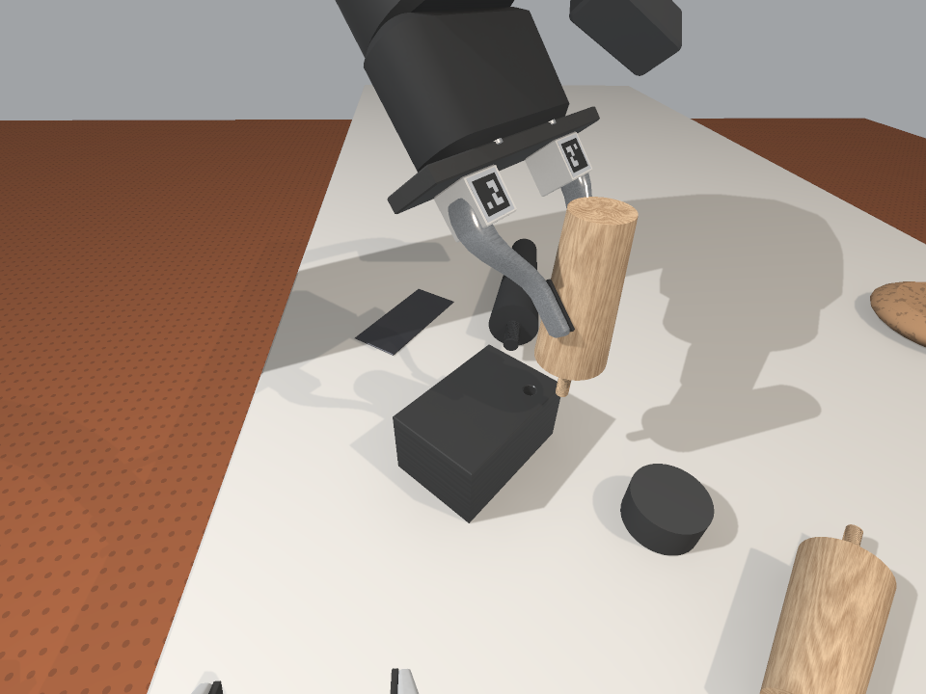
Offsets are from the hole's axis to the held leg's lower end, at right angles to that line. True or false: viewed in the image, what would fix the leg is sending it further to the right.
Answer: False
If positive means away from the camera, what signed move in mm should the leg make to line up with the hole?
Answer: +6.9 mm
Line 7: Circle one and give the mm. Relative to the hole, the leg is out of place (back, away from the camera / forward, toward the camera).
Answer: Forward, toward the camera, 6.9 mm
